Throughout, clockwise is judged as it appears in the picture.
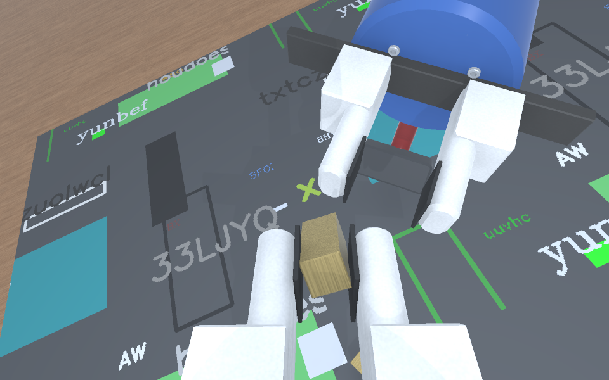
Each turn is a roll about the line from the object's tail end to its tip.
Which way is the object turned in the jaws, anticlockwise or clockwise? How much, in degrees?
17 degrees anticlockwise
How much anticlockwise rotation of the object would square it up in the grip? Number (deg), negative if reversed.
-17
